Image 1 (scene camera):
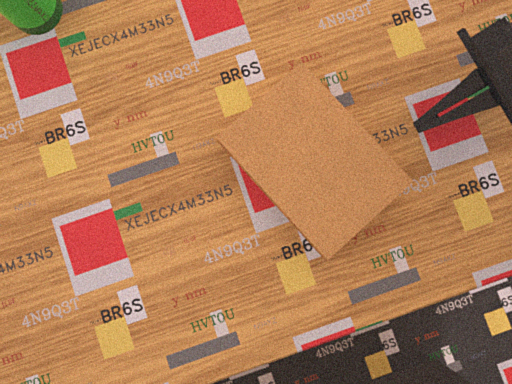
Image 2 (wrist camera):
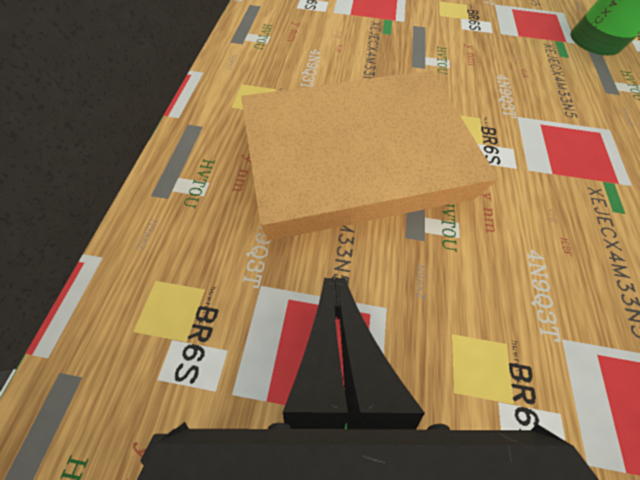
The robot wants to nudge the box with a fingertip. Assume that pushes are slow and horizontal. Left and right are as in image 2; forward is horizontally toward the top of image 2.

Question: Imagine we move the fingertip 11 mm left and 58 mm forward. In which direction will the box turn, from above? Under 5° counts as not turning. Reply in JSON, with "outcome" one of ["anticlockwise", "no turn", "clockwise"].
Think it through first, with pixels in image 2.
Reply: The push goes from (334, 283) to (314, 188).
In image 2, it goes mostly up.
The center of mass is at (357, 147). Projected to the push's height, it's at (358, 143).
The push's line passes left of the center of mass.
Pushing up, left of the center of mass, turns it clockwise.
Answer: {"outcome": "clockwise"}

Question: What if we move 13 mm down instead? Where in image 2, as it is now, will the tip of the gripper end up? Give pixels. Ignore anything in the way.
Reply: (332, 287)

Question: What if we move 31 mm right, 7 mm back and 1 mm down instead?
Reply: (394, 296)
